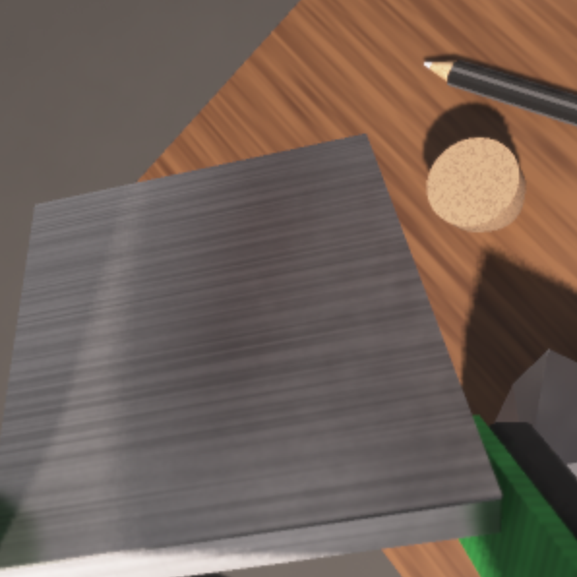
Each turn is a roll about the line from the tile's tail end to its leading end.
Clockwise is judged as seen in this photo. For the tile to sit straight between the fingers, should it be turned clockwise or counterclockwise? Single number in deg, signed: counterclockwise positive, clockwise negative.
-15

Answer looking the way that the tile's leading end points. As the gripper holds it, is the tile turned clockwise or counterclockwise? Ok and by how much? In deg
Counterclockwise, 15°
